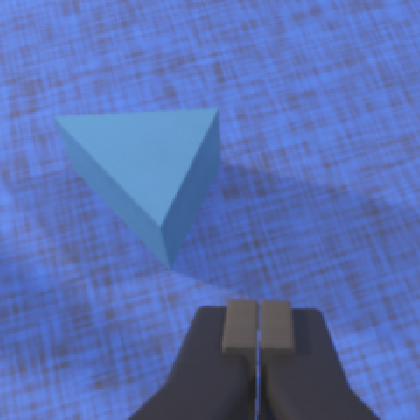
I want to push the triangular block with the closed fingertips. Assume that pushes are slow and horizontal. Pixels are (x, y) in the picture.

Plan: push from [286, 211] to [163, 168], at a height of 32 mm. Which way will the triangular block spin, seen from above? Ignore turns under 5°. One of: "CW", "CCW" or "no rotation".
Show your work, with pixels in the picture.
In the picture, it goes mostly left.
The center of mass is at [149, 175]. Projected to the push's height, it's at [147, 163].
The push's line passes through the center of mass.
Pushing left, through the center of mass, slides it with almost no turn.
Answer: no rotation
